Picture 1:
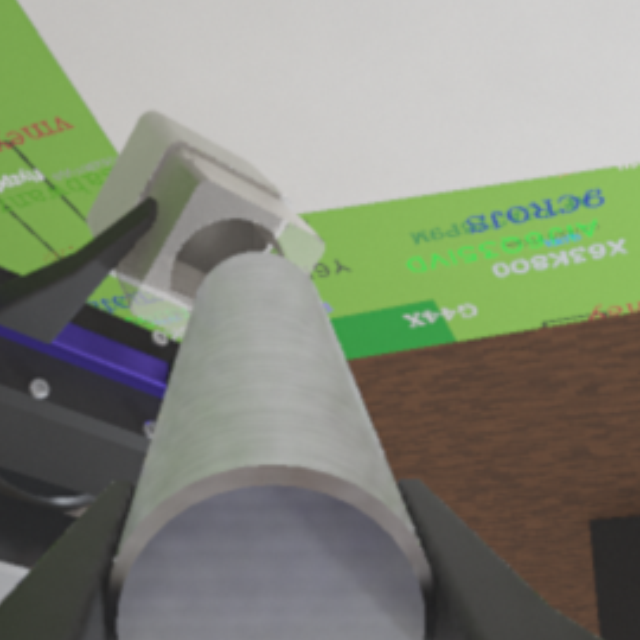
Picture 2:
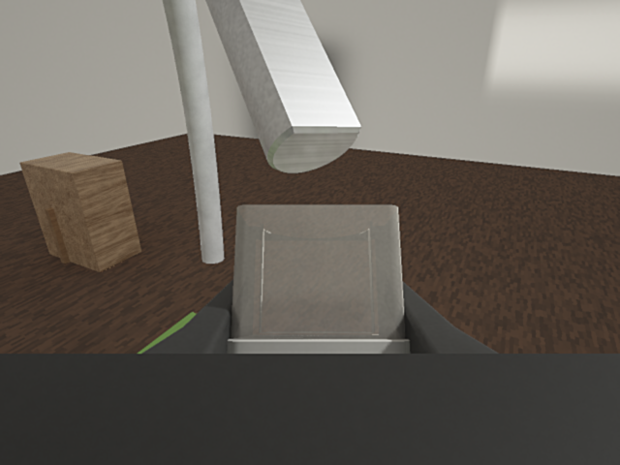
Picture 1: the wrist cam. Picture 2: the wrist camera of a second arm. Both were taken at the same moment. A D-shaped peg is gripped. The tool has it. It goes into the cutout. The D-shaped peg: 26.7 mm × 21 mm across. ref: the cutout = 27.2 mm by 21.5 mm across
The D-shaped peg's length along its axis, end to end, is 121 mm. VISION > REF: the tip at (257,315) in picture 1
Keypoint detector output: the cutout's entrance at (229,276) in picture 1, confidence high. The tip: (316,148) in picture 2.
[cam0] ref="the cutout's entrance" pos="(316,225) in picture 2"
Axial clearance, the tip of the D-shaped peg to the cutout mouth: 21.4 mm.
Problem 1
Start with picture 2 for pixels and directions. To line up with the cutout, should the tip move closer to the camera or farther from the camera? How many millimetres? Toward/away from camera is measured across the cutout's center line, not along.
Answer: 0 mm
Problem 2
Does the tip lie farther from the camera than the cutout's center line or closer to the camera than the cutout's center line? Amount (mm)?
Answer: 0 mm
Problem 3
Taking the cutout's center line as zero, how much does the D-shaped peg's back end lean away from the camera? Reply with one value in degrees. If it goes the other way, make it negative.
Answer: 2.8
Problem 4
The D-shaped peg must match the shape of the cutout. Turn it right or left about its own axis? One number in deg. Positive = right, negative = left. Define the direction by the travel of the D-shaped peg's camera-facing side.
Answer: -30.1
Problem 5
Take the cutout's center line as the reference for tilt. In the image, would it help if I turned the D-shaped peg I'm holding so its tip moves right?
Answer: No
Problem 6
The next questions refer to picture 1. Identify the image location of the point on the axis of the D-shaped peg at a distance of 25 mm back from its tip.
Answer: (258,344)
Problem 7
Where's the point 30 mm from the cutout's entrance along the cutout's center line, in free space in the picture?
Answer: (269,333)
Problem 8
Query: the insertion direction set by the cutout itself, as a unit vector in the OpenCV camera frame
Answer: [-0.29, -0.44, 0.85]
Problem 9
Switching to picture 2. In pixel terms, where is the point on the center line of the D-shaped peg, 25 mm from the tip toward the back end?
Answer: (284,74)
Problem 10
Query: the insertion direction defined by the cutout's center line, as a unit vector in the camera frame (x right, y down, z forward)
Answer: [0.00, 0.97, -0.24]
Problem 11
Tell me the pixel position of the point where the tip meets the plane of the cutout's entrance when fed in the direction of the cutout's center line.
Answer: (316,225)
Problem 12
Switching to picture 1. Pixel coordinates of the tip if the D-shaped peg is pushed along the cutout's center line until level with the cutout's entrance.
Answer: (229,277)
